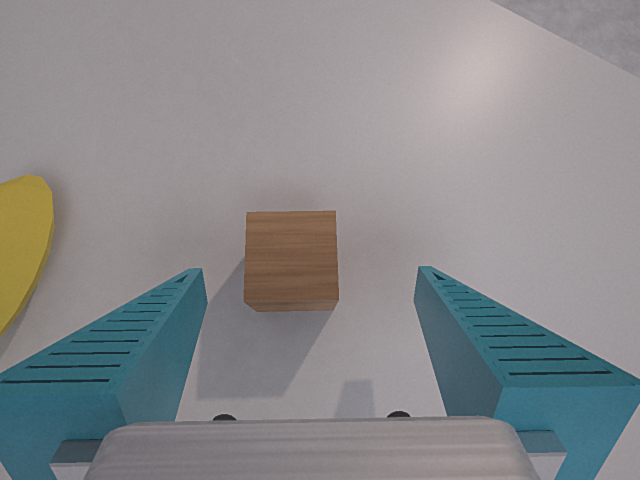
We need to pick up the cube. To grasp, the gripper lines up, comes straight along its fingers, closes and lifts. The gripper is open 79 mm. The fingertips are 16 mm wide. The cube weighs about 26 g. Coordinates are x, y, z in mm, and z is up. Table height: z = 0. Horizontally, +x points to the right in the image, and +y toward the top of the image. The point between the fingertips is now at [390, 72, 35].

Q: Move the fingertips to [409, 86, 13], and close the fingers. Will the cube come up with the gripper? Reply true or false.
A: false

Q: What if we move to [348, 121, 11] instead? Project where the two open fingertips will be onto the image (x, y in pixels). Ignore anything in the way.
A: [136, 190] and [306, 189]

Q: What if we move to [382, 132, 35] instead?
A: [197, 143] and [386, 143]

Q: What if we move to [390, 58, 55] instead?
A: [184, 320] and [435, 317]

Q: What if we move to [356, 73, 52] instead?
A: [86, 276] and [327, 274]

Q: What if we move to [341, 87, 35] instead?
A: [78, 246] and [285, 245]

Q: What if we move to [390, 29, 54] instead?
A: [174, 423] and [443, 418]
